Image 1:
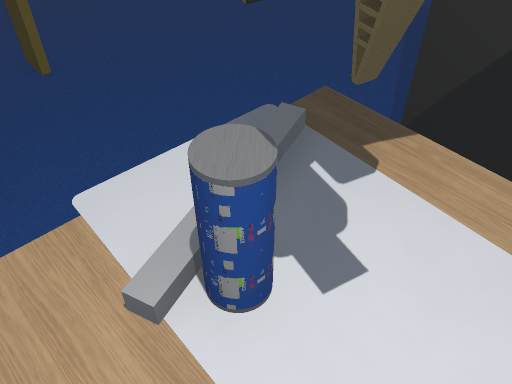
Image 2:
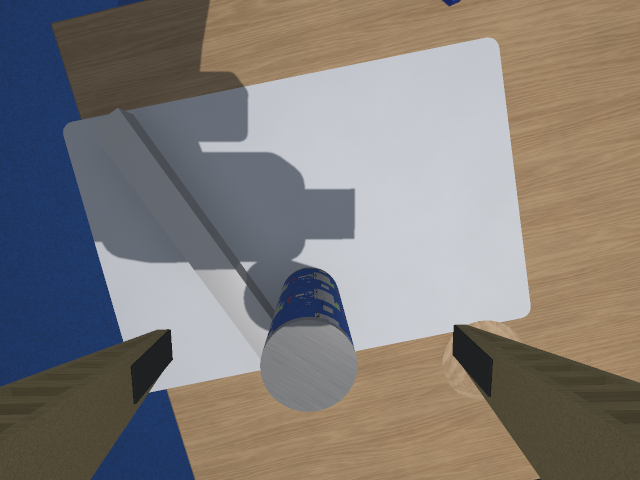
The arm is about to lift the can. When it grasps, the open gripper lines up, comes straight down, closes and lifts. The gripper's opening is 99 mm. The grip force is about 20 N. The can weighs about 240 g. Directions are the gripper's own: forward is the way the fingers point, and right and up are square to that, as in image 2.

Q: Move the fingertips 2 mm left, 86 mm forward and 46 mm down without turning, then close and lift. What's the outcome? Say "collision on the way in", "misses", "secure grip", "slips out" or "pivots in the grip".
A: secure grip

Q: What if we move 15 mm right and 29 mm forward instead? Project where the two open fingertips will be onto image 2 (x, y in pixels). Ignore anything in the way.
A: (233, 315) and (461, 312)

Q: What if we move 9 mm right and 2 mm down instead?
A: (199, 348) and (478, 343)

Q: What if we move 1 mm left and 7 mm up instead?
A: (169, 326) and (451, 322)

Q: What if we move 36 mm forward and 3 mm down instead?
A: (203, 317) and (421, 314)

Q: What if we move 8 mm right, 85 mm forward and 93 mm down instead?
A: (248, 427) and (405, 423)

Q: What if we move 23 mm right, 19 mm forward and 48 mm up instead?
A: (243, 203) and (496, 201)

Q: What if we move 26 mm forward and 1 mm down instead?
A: (196, 320) and (428, 317)

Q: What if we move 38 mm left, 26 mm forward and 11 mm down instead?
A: (107, 344) and (340, 340)
